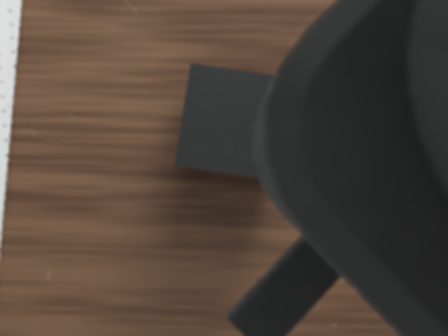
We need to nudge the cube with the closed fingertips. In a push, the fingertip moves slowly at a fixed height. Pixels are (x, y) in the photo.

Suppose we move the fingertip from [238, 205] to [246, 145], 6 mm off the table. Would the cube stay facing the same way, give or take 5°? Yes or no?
No
